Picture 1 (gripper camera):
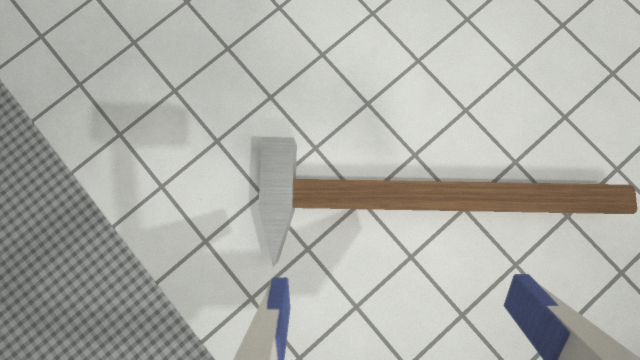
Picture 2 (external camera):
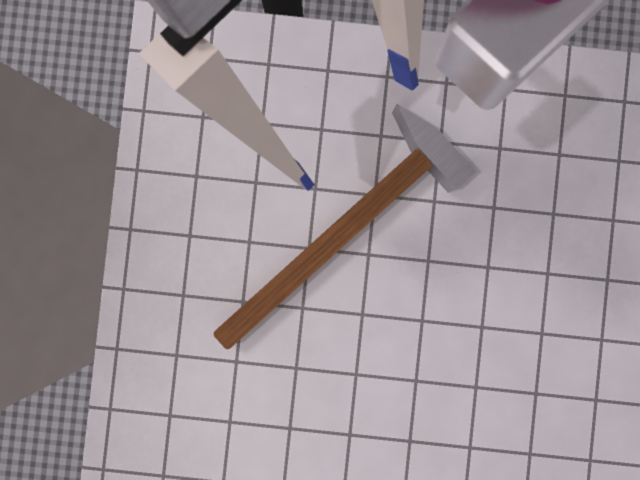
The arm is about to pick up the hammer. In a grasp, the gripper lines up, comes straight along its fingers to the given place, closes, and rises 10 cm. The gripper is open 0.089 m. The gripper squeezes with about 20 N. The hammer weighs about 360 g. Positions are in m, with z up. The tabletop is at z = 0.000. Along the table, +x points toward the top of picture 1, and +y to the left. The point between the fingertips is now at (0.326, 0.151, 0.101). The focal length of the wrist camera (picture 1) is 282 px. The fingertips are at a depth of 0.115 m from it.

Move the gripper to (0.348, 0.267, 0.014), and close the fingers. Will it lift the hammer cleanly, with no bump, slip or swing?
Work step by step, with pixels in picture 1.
Open fingertips: (145, 227) and (267, 225)
Their height above the table: 0.014 m
Way in: a finger hits the hammer at (268, 247).
Answer: No.

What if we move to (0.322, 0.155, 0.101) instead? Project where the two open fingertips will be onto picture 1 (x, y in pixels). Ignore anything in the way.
(281, 304) and (500, 301)

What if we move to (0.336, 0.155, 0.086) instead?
(285, 262) and (477, 260)
